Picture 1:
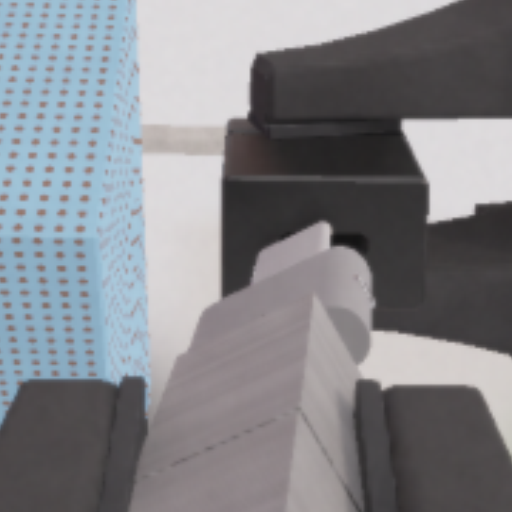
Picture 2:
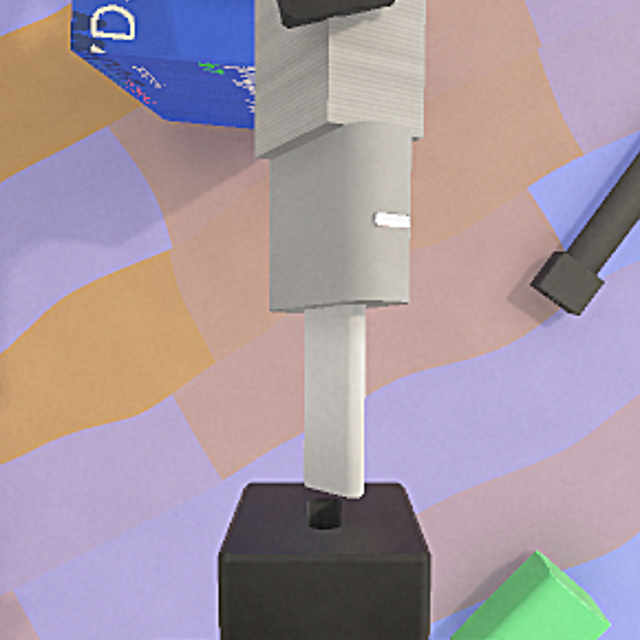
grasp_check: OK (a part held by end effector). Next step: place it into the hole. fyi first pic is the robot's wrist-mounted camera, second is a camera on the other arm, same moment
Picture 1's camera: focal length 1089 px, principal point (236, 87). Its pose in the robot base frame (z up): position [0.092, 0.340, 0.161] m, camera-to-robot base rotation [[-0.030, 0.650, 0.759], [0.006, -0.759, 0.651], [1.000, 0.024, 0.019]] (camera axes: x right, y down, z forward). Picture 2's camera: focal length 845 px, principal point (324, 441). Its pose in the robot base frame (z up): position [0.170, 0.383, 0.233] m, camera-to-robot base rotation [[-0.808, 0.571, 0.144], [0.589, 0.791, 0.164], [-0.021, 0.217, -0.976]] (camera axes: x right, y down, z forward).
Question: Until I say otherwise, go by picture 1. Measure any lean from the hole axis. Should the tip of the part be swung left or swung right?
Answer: It should be swung left.
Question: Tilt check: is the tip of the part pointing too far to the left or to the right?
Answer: right
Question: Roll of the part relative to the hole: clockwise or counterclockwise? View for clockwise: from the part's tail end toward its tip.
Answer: Counterclockwise
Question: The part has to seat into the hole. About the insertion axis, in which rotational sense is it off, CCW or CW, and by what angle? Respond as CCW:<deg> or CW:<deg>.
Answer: CCW:30
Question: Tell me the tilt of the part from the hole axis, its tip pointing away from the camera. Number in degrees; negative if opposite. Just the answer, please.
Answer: 1
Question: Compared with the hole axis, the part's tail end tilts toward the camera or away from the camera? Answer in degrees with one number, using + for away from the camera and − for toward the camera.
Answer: -1
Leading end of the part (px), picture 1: (294, 242)
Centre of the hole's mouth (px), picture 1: (323, 244)
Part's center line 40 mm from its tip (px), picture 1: (250, 477)
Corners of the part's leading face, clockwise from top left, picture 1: (256, 252), (325, 218), (333, 231), (263, 265)
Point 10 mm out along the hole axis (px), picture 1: (330, 286)
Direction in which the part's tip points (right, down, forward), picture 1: [0.12, -0.22, 0.97]
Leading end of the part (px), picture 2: (332, 490)
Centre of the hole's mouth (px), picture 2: (324, 512)
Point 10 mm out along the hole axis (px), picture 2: (324, 379)
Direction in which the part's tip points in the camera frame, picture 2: [-0.01, 1.00, 0.09]
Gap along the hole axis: 1 mm
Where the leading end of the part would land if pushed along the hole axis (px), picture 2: (332, 502)
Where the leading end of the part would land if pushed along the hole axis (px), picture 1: (294, 238)
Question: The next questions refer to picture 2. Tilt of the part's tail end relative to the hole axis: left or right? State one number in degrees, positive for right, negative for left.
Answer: 0
